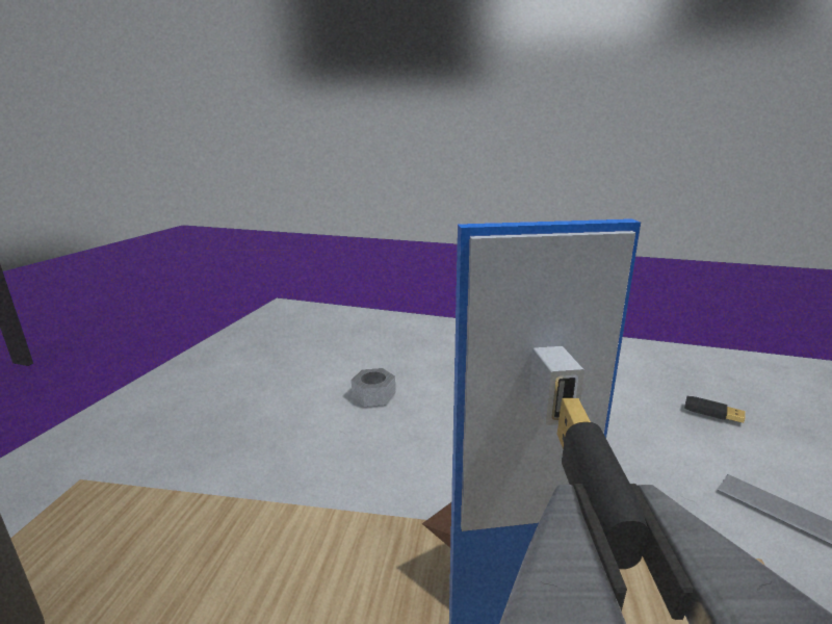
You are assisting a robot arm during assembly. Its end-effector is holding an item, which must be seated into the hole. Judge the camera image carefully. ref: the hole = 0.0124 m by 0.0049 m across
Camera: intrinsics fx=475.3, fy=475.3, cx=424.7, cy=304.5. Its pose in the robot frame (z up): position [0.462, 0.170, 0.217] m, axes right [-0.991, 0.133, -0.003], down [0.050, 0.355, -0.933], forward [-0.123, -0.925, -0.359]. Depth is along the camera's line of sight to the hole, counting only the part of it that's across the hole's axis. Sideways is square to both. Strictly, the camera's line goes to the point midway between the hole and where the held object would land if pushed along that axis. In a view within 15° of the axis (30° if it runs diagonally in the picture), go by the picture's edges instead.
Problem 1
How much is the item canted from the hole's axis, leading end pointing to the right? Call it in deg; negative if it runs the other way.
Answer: 8

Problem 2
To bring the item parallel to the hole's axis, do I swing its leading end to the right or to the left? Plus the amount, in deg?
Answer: Left, 8°

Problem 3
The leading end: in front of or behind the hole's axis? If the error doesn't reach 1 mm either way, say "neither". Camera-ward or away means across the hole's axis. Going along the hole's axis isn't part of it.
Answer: Behind

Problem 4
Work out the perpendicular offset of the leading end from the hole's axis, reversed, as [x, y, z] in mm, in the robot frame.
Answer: [-0.1, 0.0, 4.0]

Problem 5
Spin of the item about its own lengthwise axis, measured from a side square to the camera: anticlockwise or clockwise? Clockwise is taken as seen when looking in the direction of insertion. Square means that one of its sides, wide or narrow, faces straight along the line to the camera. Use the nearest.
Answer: Clockwise

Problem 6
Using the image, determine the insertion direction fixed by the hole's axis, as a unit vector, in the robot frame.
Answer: [0.00, -1.00, 0.00]

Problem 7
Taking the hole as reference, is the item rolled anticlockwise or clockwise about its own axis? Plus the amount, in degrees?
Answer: 0°
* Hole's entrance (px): (564, 397)
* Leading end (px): (567, 416)
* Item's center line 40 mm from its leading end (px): (624, 544)
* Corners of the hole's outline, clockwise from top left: (558, 378), (575, 377), (571, 416), (554, 417)
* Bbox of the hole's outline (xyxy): [554, 377, 575, 417]
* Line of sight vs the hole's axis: 40°
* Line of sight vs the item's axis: 40°
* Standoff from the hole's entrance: 2.8 mm
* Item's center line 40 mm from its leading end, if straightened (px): (653, 535)
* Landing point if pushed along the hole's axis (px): (563, 410)
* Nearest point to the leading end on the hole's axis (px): (569, 403)
